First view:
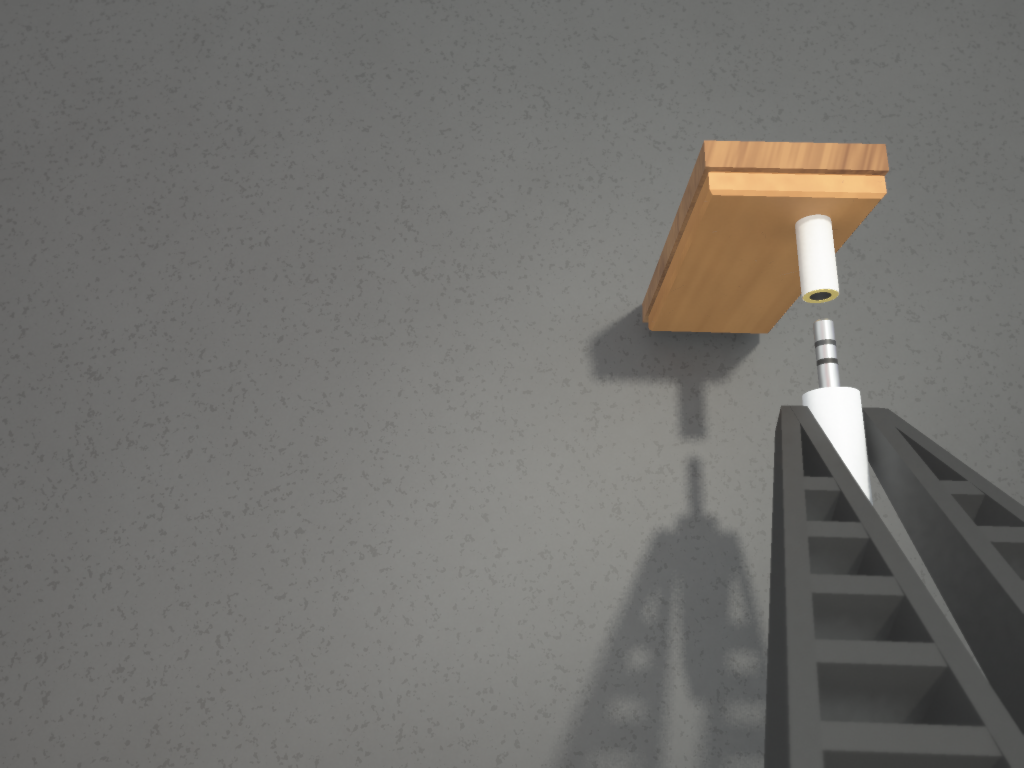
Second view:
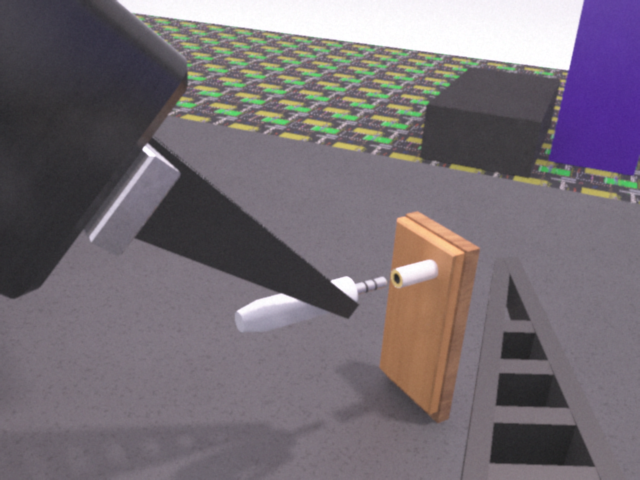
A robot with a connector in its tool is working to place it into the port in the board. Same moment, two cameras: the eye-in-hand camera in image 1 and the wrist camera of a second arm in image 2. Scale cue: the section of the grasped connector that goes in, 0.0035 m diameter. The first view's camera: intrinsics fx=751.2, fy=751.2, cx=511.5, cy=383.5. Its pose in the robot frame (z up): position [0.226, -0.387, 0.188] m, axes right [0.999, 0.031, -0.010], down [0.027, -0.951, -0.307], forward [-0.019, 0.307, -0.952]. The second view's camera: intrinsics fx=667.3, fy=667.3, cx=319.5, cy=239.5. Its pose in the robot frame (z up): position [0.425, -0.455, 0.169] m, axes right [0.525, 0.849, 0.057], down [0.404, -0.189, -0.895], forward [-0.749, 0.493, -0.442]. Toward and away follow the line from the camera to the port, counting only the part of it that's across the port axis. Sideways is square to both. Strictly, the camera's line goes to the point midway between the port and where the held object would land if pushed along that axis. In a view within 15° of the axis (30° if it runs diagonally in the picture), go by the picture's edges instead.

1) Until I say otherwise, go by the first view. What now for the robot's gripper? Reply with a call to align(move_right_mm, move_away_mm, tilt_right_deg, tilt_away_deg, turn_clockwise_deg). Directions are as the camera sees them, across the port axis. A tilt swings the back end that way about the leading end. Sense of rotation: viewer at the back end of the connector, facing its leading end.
align(0.0, 0.0, 0, 0, 0)
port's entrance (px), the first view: [820, 296]
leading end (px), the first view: [822, 320]
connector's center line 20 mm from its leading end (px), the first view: [834, 428]
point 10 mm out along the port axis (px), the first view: [825, 347]
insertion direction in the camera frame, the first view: [0.03, -0.95, 0.31]
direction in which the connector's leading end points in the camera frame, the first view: [0.03, -0.95, 0.31]
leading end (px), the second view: [384, 281]
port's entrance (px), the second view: [396, 278]
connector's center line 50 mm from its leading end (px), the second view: [245, 320]
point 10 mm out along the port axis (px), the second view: [372, 285]
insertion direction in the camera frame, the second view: [0.85, -0.19, 0.49]
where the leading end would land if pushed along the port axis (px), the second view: [396, 278]
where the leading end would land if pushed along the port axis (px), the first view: [820, 296]
